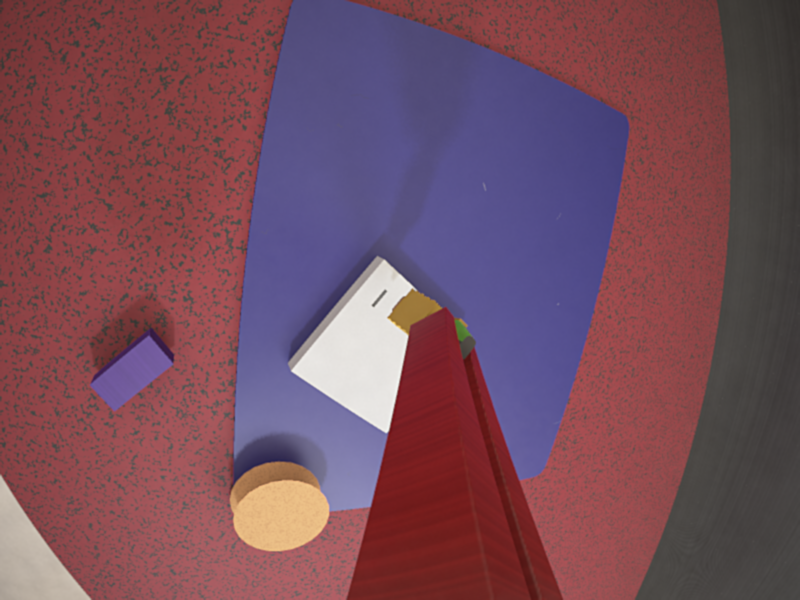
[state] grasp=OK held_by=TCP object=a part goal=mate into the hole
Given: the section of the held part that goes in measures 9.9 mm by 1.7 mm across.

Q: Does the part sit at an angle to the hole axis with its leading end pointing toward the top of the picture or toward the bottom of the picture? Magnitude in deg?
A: 0 degrees
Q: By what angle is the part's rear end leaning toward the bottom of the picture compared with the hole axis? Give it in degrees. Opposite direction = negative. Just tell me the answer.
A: 0
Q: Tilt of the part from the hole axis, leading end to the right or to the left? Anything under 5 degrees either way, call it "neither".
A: neither
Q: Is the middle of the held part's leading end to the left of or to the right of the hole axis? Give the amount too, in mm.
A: 5.7 mm right
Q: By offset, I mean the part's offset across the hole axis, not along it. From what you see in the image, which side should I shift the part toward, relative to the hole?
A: The left
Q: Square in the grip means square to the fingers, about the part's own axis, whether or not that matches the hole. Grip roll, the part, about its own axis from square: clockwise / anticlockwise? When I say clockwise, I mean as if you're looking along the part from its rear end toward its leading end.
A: Anticlockwise
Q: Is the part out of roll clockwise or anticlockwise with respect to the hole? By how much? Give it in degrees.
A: 1 degree clockwise
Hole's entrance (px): (379, 298)
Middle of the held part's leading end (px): (398, 303)
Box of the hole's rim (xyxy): [371, 288, 387, 307]
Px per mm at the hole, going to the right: 2.0
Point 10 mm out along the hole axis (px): (387, 304)
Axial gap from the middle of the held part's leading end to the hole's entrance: 9.0 mm
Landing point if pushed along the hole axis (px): (390, 298)
